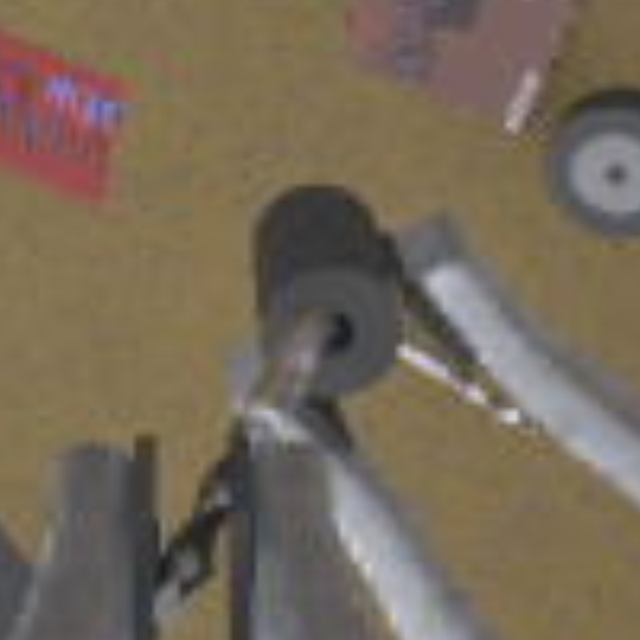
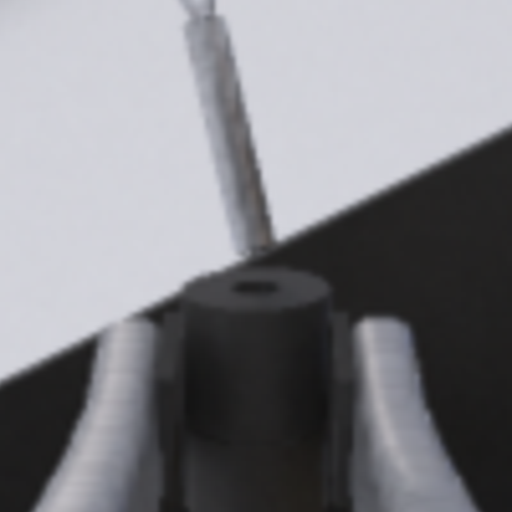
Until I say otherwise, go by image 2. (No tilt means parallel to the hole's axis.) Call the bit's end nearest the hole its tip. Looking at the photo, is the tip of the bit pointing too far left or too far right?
It's pointing too far right.

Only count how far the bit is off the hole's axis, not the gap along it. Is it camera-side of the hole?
No.

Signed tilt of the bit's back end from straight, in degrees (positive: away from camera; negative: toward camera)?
+10°

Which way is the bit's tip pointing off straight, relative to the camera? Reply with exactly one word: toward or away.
toward

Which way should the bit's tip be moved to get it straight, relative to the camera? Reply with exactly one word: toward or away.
away
